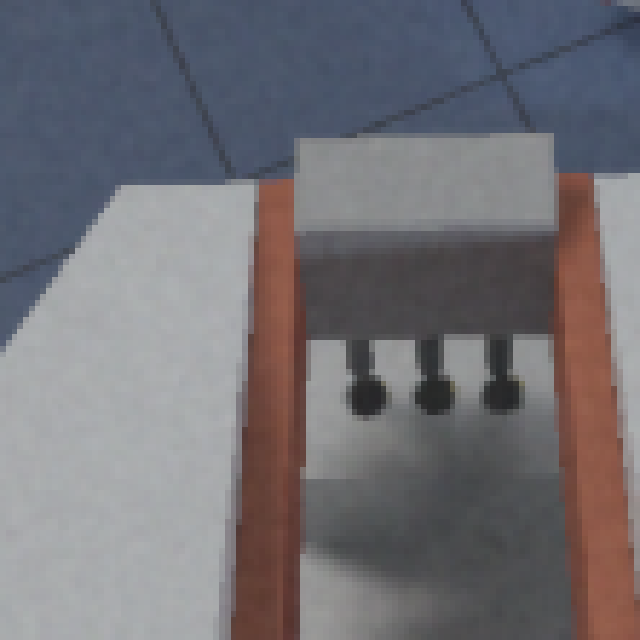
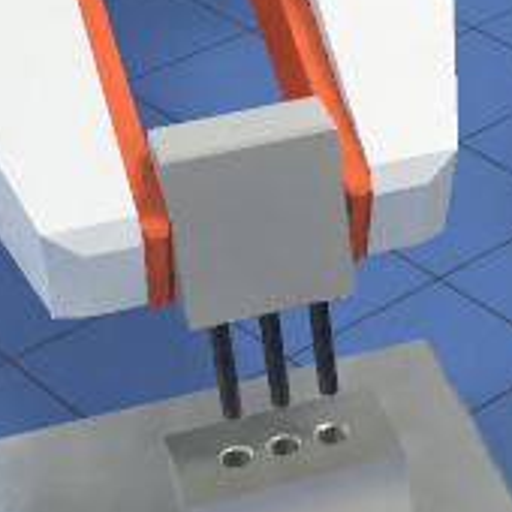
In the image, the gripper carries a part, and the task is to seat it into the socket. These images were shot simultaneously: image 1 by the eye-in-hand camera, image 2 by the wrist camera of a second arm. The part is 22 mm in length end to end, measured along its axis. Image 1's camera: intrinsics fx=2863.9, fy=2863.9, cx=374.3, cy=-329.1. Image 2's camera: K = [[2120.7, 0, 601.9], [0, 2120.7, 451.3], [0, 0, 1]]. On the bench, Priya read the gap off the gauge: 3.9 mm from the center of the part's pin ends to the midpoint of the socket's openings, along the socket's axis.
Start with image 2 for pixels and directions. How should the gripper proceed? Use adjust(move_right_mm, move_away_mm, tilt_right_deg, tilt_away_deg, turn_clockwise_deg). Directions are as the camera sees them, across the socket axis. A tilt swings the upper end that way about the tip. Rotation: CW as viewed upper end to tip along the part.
adjust(-0.2, 0.0, 0, 0, 0)
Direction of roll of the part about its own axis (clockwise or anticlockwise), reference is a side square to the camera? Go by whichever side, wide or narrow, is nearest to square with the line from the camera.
Anticlockwise
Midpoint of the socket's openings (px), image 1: (434, 394)
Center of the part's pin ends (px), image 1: (429, 364)
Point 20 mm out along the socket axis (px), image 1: (431, 235)
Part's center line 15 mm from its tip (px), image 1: (426, 245)
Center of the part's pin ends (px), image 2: (281, 402)
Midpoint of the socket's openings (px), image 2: (283, 444)
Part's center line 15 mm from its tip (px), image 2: (255, 221)
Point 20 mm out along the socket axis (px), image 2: (249, 207)
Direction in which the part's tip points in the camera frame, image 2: [0.02, 0.78, 0.62]
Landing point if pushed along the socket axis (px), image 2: (287, 444)
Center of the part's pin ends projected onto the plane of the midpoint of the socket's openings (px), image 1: (430, 392)
